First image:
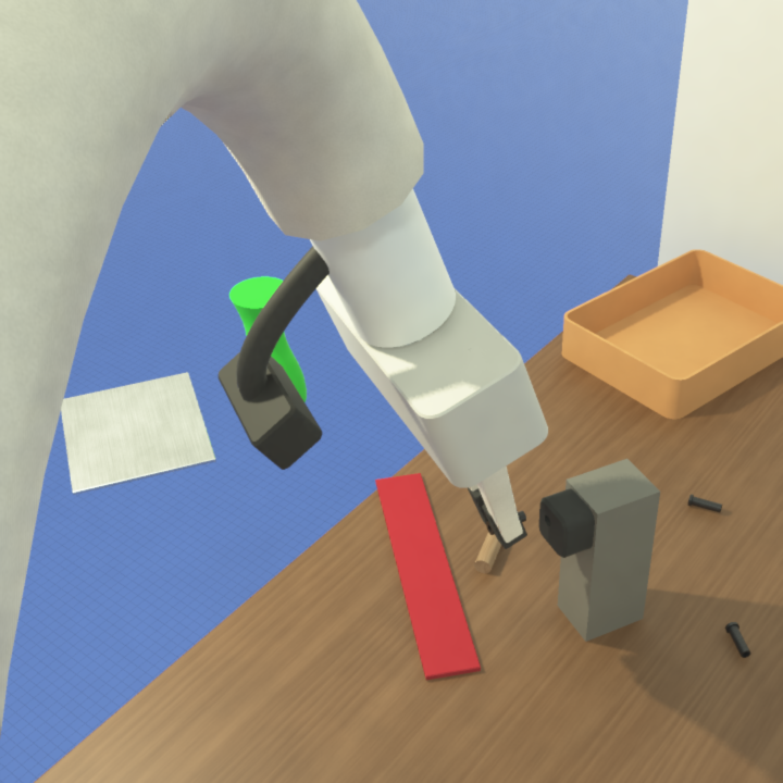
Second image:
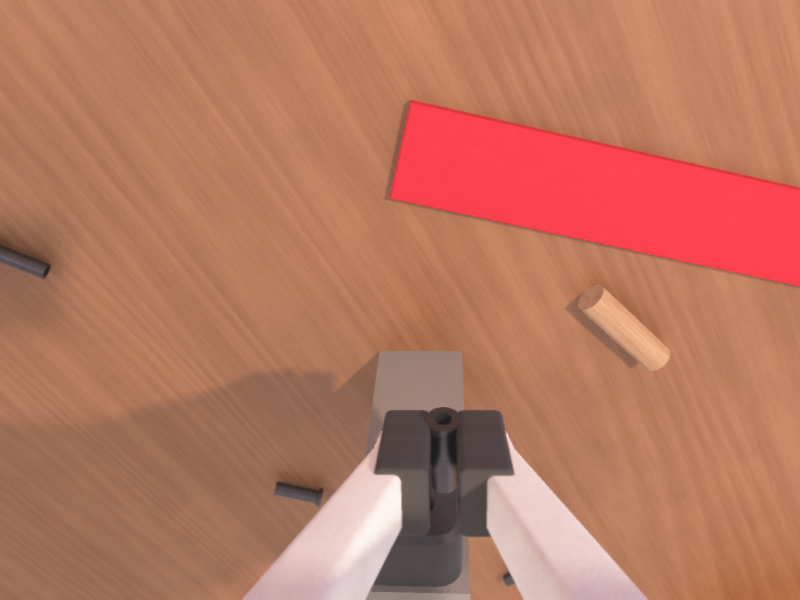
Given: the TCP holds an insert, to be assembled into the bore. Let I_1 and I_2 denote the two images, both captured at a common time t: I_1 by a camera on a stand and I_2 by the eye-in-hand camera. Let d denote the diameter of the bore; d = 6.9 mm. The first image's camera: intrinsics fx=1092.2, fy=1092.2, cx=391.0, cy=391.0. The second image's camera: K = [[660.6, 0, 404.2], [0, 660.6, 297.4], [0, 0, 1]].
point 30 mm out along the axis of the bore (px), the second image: [419, 422]
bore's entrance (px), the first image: [547, 520]
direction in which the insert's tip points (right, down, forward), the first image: [0.91, -0.28, 0.30]
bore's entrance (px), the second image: [422, 503]
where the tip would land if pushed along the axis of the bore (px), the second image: [444, 515]
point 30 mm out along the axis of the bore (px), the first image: [501, 537]
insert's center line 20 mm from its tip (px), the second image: [443, 426]
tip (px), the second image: [444, 483]
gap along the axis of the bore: 12.5 mm
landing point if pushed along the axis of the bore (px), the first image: [542, 509]
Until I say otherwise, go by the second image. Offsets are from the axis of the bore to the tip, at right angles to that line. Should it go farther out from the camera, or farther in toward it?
Farther out from the camera, 4.3 mm.
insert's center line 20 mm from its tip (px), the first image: [493, 527]
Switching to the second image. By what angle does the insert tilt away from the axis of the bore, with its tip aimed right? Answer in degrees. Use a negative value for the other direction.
0
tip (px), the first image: [523, 515]
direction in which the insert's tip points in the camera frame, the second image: [0.04, 0.84, 0.54]
